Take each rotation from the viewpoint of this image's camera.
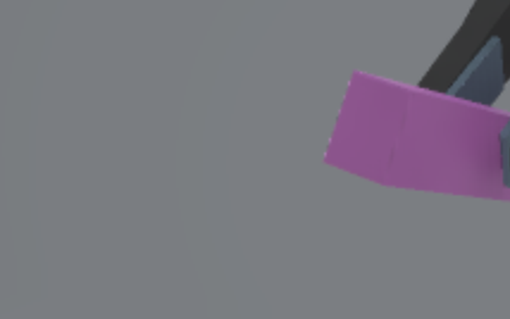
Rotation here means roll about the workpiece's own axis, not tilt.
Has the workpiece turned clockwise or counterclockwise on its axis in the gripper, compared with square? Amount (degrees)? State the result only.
8 degrees clockwise
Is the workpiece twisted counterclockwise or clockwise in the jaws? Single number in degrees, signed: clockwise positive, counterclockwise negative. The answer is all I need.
+8
